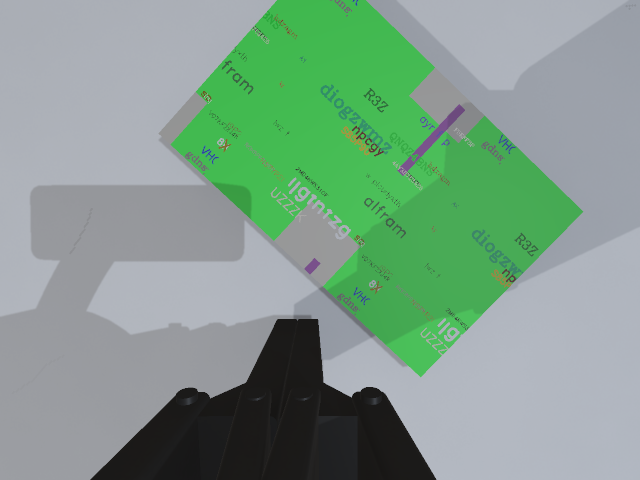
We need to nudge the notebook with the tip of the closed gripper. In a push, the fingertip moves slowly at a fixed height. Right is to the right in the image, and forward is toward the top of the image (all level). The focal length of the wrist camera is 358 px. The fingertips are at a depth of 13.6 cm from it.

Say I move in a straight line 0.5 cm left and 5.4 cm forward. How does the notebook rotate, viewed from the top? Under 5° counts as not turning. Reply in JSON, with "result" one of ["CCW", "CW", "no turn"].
{"result": "CW"}

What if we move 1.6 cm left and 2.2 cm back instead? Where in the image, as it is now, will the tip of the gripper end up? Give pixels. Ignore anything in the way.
[257, 402]
